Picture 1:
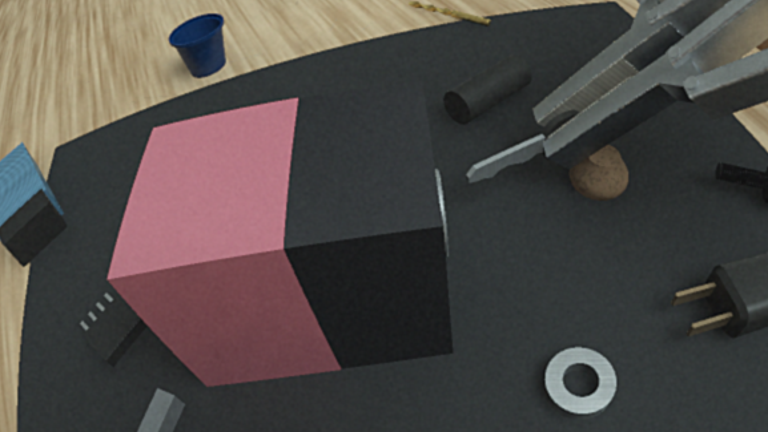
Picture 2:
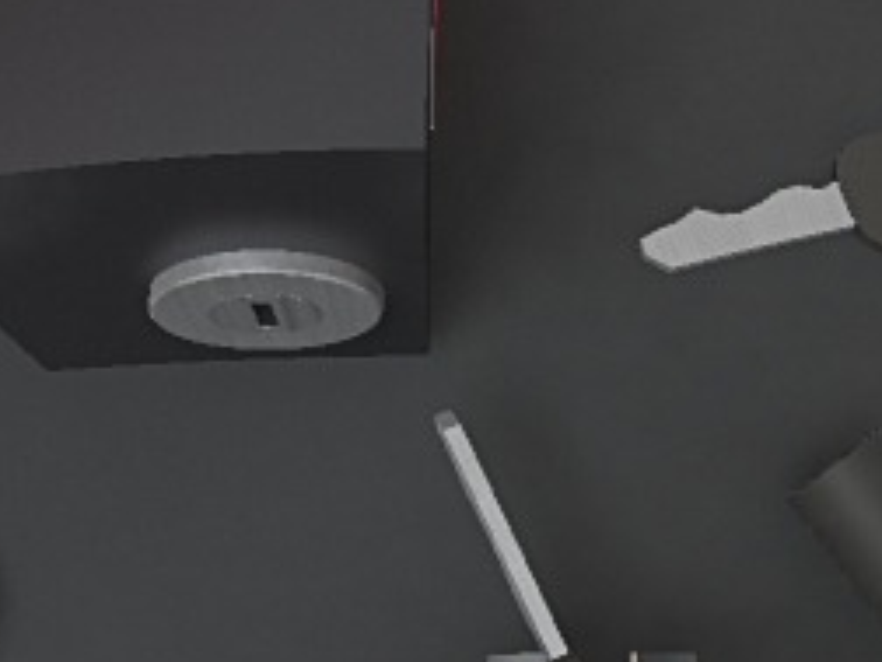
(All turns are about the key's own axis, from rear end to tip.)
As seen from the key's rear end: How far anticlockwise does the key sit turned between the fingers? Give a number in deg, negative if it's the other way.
-7

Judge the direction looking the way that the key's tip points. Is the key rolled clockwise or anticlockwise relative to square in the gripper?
clockwise

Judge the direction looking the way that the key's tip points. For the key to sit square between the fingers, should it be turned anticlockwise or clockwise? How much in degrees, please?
7 degrees anticlockwise
